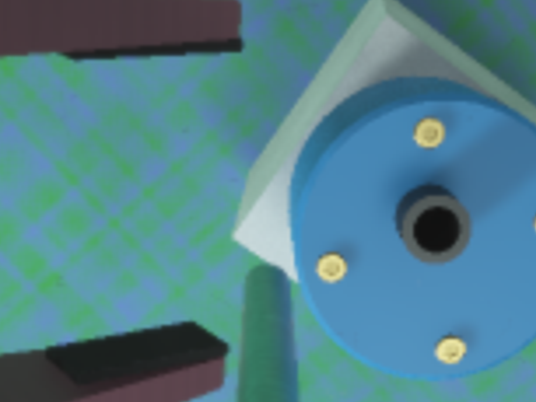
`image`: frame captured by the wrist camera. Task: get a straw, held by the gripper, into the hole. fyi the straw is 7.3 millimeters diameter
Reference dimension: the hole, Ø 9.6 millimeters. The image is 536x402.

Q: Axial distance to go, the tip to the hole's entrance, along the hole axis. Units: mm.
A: Hard to tell from nearly end-on: roughly 53 to 79 mm. A look from the side would settle it.
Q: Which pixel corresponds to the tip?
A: (267, 285)
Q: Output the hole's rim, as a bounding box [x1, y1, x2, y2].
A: [413, 206, 460, 253]
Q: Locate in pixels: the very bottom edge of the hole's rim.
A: (435, 253)
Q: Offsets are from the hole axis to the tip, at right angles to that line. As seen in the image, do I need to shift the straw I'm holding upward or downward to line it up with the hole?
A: downward
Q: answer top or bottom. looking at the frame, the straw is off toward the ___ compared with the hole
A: top
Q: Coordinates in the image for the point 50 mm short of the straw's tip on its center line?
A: (268, 385)
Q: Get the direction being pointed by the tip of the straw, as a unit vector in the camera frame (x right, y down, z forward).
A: [-0.02, -0.34, 0.94]
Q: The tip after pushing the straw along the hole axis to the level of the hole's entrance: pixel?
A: (264, 216)
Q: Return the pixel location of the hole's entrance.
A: (436, 229)
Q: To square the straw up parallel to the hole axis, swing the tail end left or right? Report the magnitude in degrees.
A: 0°
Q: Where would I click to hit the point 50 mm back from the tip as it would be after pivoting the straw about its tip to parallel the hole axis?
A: (270, 385)
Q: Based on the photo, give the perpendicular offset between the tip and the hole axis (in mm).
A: 35.2 mm
